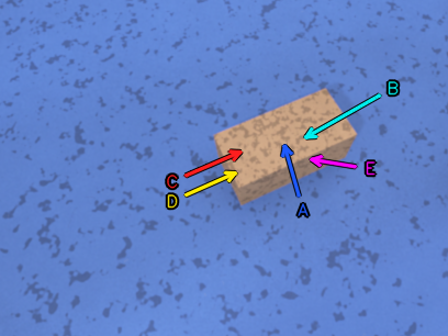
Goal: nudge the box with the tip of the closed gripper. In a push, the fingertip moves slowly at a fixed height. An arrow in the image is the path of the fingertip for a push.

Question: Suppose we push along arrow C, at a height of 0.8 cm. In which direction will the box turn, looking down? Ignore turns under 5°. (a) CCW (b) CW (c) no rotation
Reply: b

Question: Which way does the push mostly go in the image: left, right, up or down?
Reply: right

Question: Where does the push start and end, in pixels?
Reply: From [186, 175] to [240, 152]
